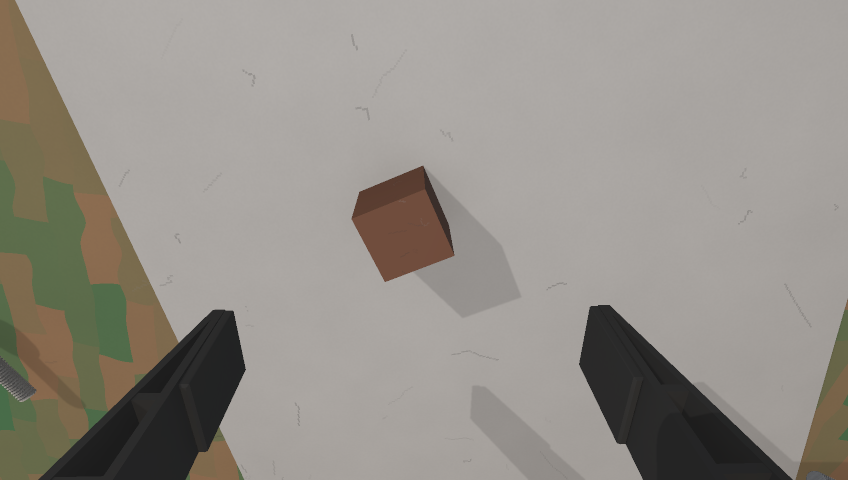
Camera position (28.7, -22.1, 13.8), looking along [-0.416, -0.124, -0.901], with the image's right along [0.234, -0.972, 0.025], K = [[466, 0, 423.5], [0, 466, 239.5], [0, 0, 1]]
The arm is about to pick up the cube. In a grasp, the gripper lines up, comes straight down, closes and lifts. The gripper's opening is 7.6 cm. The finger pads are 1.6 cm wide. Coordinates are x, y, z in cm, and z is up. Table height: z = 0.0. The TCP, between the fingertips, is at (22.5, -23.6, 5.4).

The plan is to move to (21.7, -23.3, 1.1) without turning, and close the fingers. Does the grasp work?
No.

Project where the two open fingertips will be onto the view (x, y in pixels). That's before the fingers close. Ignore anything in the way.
(276, 272) and (520, 270)

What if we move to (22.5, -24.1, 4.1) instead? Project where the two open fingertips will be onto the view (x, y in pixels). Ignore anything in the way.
(281, 309) and (585, 306)

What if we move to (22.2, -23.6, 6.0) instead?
(230, 369) and (587, 364)

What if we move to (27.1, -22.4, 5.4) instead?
(192, 122) and (620, 121)

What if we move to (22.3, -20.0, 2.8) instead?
(134, 259) and (424, 257)

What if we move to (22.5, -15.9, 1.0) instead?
(18, 195) and (285, 193)

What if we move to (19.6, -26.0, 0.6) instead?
(351, 331) and (569, 328)
